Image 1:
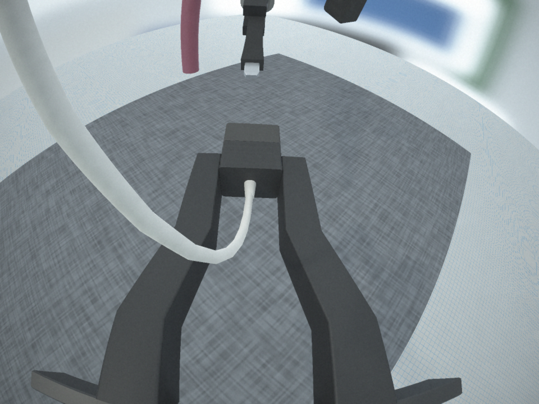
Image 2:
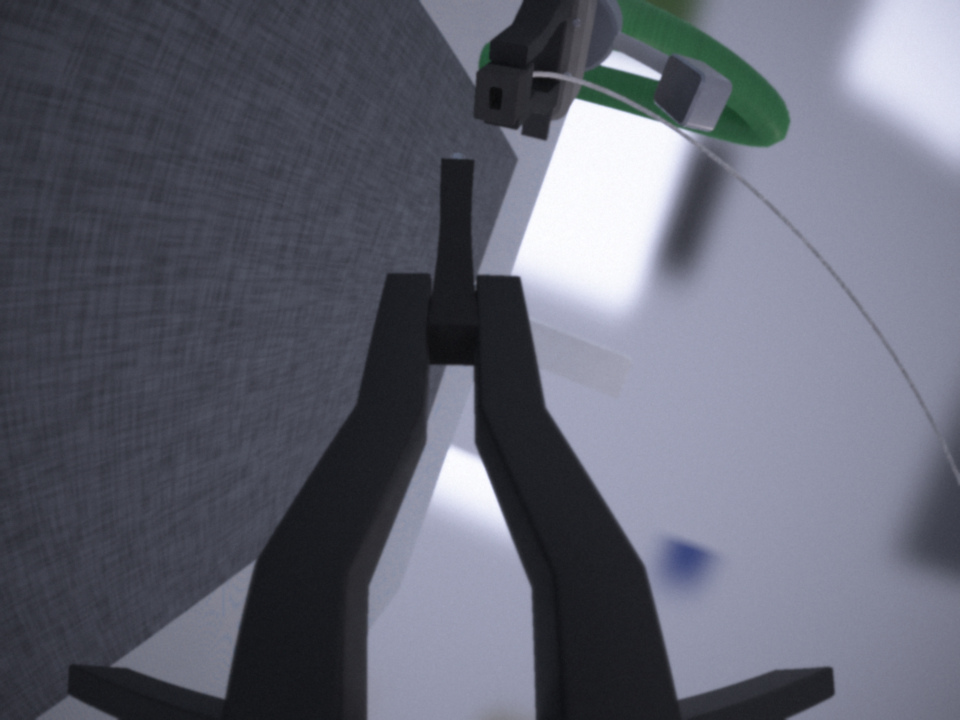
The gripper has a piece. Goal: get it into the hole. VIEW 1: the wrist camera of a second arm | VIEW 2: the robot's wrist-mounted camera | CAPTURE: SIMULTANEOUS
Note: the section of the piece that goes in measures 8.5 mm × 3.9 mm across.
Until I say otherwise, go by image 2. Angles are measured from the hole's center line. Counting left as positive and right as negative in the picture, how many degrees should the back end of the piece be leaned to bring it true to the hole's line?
20.7°
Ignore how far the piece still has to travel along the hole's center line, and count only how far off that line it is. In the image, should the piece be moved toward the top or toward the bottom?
Top
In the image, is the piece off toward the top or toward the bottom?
Bottom
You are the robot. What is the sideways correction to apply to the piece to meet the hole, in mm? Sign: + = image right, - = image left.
-4 mm
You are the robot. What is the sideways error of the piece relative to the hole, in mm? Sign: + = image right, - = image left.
+4 mm
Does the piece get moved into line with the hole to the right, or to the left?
left
